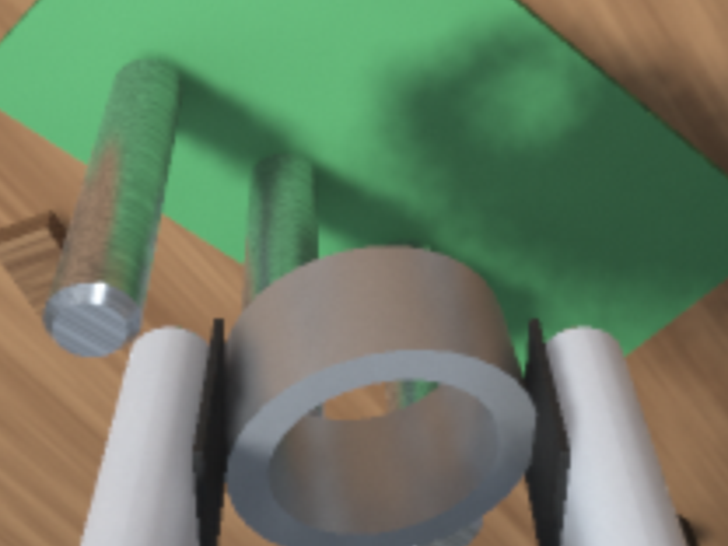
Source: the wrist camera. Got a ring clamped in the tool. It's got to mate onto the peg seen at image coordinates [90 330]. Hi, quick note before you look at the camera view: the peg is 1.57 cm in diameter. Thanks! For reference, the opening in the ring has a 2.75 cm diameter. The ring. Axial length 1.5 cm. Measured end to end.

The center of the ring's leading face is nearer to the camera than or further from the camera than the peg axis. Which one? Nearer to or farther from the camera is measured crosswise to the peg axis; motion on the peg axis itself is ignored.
nearer

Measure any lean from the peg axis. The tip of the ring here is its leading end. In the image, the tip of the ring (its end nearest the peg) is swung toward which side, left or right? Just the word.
left

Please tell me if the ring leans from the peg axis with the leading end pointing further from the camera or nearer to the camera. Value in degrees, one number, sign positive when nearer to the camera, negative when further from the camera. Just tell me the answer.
2

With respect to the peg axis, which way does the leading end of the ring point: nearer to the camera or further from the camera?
nearer

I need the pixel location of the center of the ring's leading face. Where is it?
(365, 349)

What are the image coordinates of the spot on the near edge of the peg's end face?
(90, 302)

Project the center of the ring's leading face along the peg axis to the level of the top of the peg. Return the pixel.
(354, 222)
